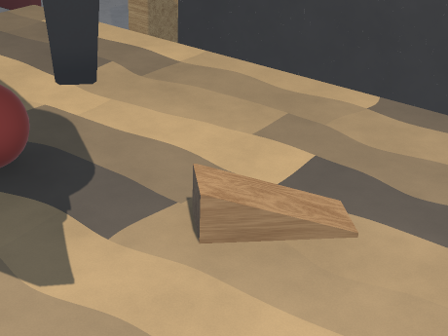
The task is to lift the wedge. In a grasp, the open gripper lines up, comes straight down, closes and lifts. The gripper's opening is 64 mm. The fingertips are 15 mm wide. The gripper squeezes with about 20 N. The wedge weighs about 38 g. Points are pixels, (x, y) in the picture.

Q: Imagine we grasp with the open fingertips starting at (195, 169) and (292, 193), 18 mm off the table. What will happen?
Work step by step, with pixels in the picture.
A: Way in: clear.
The fingers overlap it by 8 mm from their tips.
They meet a corner or a slope.
That's too steep for friction to hold.
Answer: It slips out of the fingers as they lift.
